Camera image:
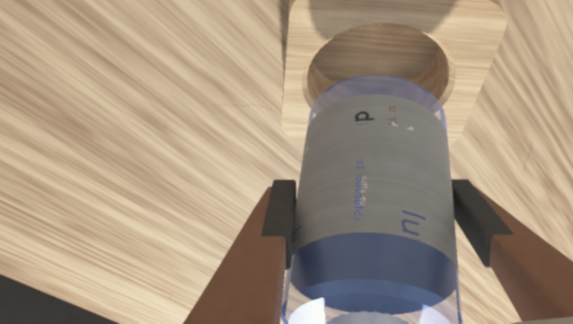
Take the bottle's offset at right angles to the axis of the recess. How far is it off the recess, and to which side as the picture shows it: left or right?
1.6 mm to the left
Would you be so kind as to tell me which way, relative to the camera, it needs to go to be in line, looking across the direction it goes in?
Away from the camera
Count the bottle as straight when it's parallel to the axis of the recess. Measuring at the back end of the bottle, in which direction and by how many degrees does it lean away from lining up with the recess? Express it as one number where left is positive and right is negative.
+6°
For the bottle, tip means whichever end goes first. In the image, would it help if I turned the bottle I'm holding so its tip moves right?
No
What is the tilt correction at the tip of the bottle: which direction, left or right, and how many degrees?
Left, 6°
